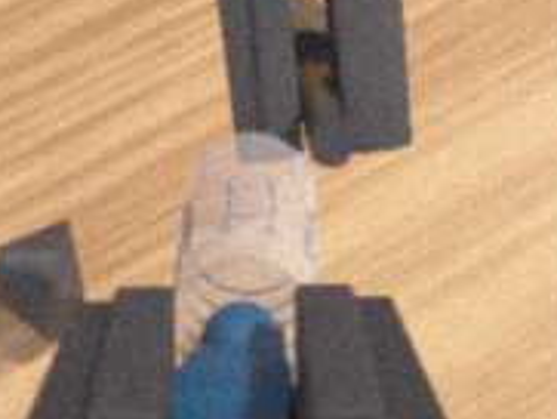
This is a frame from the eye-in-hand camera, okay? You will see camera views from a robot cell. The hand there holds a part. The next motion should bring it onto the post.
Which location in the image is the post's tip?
[331, 145]
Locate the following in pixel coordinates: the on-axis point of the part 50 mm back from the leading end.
[238, 393]
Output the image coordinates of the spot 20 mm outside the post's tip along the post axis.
[342, 185]
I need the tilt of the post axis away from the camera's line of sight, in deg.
14°
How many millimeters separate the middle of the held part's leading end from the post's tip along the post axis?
Can't tell exactly when looking along the axis: about 0 to 16 mm. A look from the side would settle it.
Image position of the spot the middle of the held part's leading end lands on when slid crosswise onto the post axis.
[334, 156]
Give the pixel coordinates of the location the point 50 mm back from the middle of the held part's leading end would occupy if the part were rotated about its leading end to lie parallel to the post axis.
[259, 335]
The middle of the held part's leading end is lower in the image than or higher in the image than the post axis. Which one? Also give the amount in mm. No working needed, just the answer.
Lower, 4.8 mm
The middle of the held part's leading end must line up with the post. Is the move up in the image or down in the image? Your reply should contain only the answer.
Up
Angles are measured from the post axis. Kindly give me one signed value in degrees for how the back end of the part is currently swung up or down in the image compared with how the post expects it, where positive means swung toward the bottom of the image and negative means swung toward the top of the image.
+7°
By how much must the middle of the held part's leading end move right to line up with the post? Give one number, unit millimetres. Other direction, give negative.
11.0
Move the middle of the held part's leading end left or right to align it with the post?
Right
